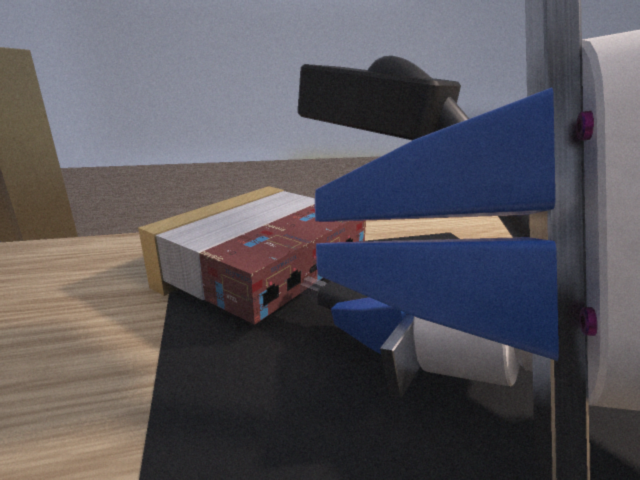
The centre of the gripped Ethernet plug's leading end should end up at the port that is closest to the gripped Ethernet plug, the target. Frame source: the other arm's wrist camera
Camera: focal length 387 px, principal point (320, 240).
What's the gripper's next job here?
It's lined up and straight, so push it straight in.
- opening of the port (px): (294, 280)
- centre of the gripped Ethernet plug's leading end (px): (305, 285)
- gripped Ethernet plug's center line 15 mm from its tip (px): (324, 292)
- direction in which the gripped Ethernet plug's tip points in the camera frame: [-0.82, -0.24, 0.52]
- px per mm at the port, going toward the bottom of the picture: 1.6
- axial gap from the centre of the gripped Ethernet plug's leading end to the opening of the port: 9.1 mm
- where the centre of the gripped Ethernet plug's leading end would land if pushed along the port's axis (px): (294, 280)
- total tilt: 0°
